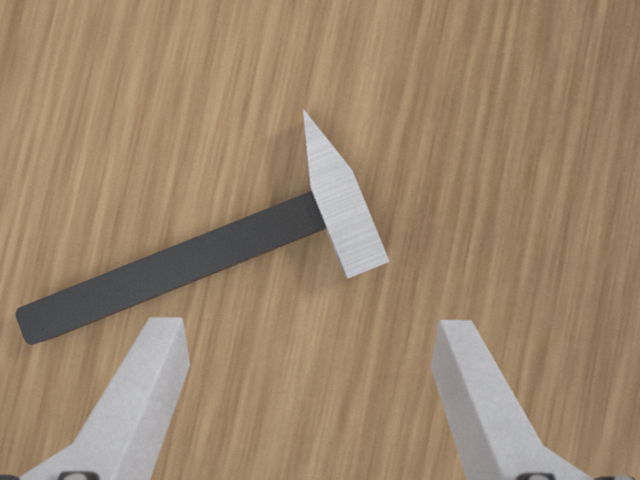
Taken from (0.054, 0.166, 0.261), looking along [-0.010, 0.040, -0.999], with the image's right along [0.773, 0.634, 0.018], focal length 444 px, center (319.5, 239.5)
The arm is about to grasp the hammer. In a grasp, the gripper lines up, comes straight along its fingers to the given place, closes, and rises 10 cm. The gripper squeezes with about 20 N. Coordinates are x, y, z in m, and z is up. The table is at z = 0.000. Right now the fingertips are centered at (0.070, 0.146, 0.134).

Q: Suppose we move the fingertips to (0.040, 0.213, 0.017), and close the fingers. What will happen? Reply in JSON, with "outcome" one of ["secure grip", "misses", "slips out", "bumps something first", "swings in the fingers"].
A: {"outcome": "secure grip"}
